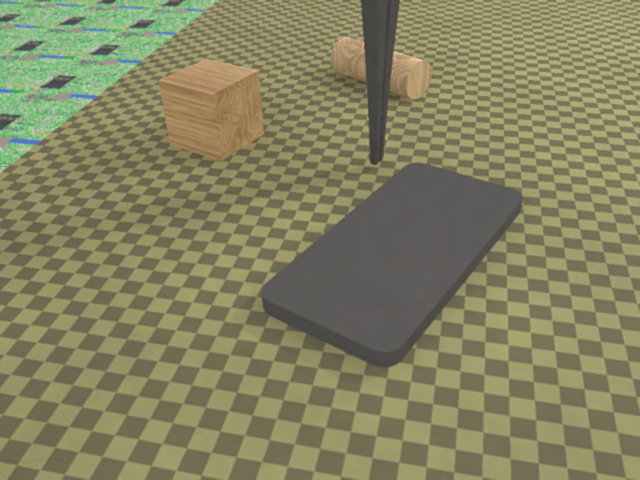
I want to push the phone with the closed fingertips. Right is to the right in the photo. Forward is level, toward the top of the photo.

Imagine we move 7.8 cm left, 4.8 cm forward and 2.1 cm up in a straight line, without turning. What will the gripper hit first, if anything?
The wooden cube
